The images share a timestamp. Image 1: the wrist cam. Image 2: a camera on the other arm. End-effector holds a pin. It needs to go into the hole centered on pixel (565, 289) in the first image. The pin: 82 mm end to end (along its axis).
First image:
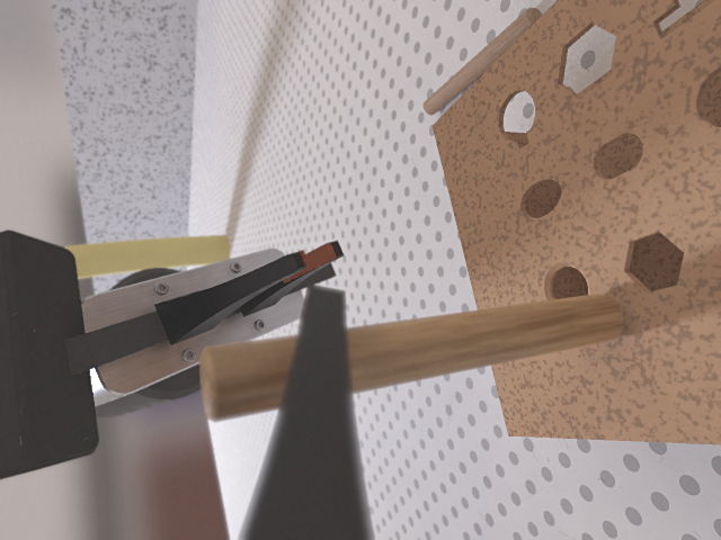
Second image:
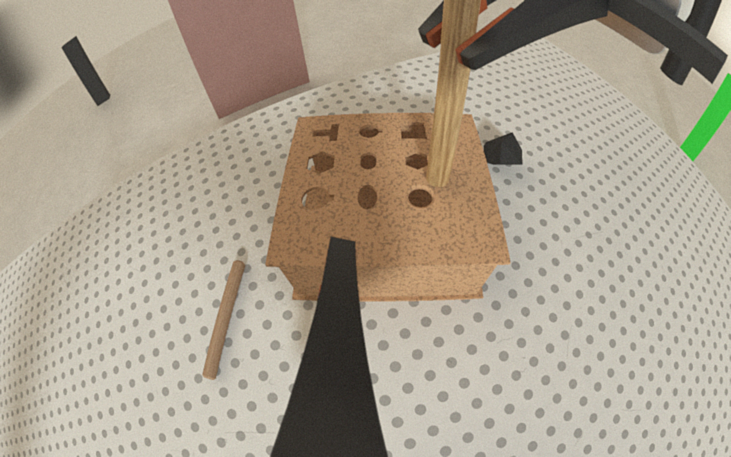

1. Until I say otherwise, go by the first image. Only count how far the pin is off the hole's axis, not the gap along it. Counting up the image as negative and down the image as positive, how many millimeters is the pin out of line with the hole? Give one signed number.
+7.4 mm
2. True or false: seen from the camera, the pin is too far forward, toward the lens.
True
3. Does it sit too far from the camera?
No.
